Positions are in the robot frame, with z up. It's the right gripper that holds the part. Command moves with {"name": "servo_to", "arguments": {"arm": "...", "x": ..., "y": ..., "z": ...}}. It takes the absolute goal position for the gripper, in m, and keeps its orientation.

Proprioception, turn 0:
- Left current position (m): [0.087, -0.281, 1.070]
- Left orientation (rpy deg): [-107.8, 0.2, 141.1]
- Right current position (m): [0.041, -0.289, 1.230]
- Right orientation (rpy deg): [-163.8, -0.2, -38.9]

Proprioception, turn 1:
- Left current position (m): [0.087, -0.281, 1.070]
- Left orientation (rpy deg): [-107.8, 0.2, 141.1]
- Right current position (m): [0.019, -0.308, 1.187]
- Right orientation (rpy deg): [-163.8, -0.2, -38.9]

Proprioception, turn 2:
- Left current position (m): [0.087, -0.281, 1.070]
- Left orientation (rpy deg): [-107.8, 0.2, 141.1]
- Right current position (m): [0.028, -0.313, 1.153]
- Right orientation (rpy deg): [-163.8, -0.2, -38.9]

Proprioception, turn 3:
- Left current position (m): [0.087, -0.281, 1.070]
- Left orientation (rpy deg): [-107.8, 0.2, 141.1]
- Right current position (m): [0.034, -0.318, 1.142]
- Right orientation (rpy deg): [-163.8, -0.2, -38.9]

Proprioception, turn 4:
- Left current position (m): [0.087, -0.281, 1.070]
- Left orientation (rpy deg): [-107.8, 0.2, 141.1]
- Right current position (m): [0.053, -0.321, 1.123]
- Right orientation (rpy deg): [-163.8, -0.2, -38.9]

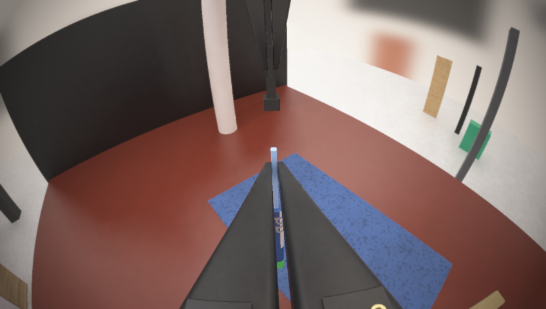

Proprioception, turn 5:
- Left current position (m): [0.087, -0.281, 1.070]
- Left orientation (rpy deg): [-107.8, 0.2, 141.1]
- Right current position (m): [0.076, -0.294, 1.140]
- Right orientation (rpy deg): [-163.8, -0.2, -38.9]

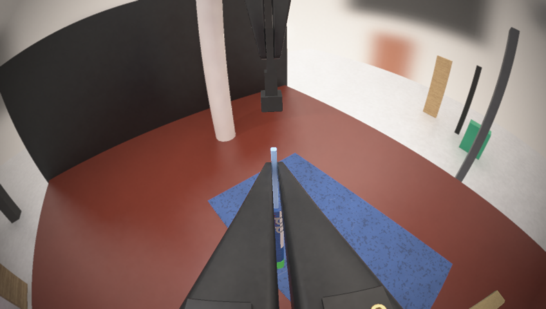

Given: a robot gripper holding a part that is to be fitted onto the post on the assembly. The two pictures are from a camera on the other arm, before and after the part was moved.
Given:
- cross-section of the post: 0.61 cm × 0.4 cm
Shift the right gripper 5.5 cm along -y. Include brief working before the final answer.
Now at [0.076, -0.294, 1.140]
Move by [0.000, -0.055, 0.000]
x: 0.076 + 0.000 = 0.076
y: -0.294 - 0.055 = -0.349
z: 1.140 + 0.000 = 1.140
=> {"name": "servo_to", "arguments": {"arm": "right", "x": 0.076, "y": -0.349, "z": 1.140}}
